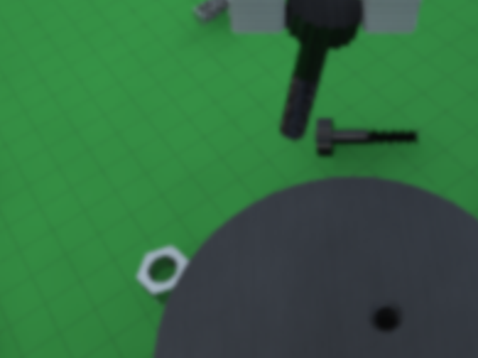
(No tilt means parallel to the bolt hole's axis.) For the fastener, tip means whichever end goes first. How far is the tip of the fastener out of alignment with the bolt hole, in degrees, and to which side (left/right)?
17.4 degrees, left

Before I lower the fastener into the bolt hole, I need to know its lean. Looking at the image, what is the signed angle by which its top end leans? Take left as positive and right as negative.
-17.4°

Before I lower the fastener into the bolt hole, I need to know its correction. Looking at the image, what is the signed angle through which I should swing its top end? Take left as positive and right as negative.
17.4°

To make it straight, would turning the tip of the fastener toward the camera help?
Yes

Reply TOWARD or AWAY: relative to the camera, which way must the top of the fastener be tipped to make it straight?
AWAY

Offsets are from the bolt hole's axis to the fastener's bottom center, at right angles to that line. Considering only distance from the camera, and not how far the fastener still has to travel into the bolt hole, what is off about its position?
It is too far from the camera

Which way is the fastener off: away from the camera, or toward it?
away

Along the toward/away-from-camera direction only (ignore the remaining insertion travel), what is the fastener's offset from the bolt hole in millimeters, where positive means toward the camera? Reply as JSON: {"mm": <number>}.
{"mm": -9.0}

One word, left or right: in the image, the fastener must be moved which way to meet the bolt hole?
right
